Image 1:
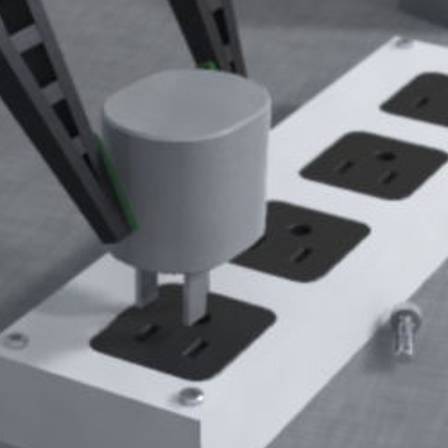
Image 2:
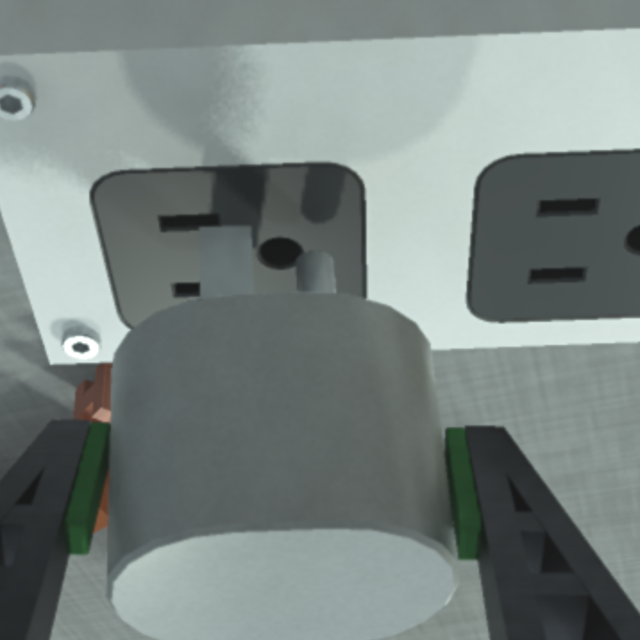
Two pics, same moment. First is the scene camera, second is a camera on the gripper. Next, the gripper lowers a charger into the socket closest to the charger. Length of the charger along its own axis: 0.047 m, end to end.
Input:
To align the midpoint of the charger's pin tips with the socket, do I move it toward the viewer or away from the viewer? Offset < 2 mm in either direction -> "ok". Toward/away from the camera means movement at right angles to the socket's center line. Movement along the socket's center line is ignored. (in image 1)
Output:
Toward
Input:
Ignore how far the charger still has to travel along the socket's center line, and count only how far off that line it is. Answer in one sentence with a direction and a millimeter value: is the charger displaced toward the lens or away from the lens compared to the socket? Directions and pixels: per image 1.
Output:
It is displaced 5.3 mm away from the lens.
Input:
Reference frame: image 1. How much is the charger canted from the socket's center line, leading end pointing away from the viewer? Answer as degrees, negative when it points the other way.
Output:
-1
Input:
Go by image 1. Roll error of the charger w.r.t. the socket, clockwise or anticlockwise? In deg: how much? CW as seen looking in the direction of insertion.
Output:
3° clockwise
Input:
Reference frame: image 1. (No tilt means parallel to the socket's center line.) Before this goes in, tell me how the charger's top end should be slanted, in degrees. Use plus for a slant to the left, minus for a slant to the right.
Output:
+2°
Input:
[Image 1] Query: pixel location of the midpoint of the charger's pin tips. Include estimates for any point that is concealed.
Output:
[183, 302]
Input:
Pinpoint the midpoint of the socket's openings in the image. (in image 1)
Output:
[184, 329]
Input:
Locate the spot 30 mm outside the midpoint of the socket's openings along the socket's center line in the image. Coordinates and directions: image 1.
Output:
[180, 206]
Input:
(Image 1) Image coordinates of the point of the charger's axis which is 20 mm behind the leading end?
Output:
[184, 220]
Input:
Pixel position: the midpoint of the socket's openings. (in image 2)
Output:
[234, 255]
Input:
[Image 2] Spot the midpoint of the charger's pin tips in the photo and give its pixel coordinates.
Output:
[267, 261]
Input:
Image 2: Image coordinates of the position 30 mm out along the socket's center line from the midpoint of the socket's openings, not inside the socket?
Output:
[231, 446]
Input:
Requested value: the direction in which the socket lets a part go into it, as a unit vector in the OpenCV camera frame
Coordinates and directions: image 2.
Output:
[-0.02, -0.84, 0.55]
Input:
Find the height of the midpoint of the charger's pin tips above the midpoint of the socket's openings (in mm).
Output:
3.7
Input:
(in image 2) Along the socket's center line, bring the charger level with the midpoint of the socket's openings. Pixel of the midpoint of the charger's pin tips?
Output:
[267, 239]
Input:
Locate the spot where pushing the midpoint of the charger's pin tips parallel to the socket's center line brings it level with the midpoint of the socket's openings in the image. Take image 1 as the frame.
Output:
[184, 317]
